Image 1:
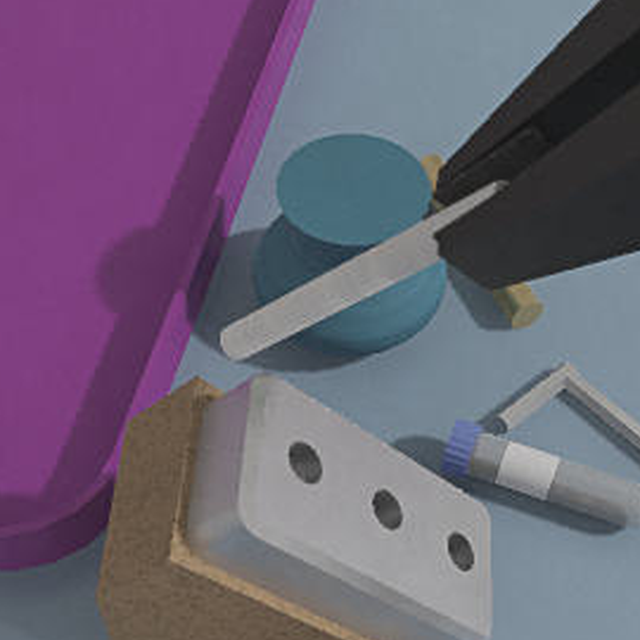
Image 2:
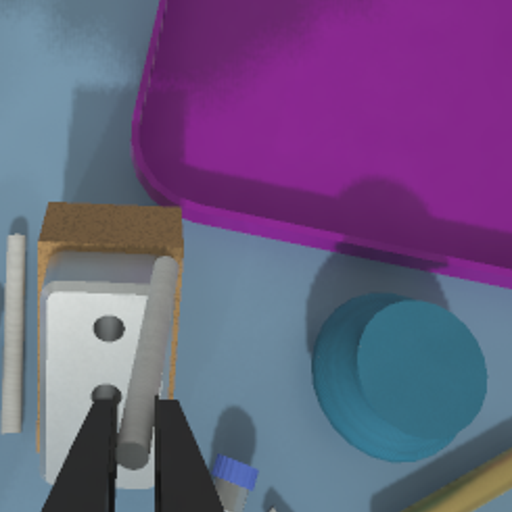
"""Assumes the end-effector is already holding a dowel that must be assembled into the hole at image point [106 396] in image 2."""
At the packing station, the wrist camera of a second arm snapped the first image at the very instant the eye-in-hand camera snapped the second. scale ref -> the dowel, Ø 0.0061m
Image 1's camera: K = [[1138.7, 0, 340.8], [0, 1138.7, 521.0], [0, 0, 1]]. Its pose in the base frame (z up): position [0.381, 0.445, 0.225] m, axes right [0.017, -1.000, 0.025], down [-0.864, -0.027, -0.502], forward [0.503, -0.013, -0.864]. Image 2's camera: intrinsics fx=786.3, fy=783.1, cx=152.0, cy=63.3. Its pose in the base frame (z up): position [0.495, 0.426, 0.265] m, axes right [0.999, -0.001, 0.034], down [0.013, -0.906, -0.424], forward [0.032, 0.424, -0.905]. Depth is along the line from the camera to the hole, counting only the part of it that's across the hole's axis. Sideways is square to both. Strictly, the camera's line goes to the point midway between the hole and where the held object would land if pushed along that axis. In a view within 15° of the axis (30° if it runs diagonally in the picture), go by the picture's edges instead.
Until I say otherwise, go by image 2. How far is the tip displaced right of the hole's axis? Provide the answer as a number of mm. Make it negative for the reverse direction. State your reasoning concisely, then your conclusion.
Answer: Tip at [166, 267], hole at [106, 396]
Gap along the axis ≈ 2.2 mm
Pushed straight in, it lands at [166, 262]
Its miss has a component of 55.6 px right
Scale that way ≈ 3.93 px/mm
Offset = 55.6 / 3.93 = 14.1 mm
Answer: 14.1

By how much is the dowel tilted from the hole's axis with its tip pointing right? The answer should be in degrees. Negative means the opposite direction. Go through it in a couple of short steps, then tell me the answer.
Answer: Tip at [166, 267]
50 mm back along its center line: [138, 417]
If it were straight, that would be at [171, 418]
The difference has a component of 32.4 px left
At about 5.45 px/mm, that's 32.4 / 5.45 = 5.9 mm
Its rear end leans asin(5.9 / 50) = 7° that way, so its tip points right
Answer: 7

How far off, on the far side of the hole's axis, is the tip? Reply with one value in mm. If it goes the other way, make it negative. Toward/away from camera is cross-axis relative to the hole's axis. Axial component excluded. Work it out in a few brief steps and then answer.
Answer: Image 2: tip at [166, 267], hole at [106, 396]
Image 1: tip at [234, 343], hole at [387, 509]
Let g be the gap along the axis, d the offset away from image 2's camera, and s the offset to the right in image 2
s ≈ 14.1 mm
In image 2 it looks -29.9 mm out along the axis: 0.66 g + 0.75 d - 0.04 s = -29.9
In image 1 it looks -36.9 mm across the axis (down is positive): 0.63 d - 0.78 s = -36.9
Solving: g = 2.3 mm, d = -41.1 mm
Answer: -41.1
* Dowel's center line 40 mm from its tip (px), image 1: [404, 254]
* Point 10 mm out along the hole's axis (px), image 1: [427, 491]
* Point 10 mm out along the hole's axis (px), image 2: [104, 425]
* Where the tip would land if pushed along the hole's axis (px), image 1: [225, 348]
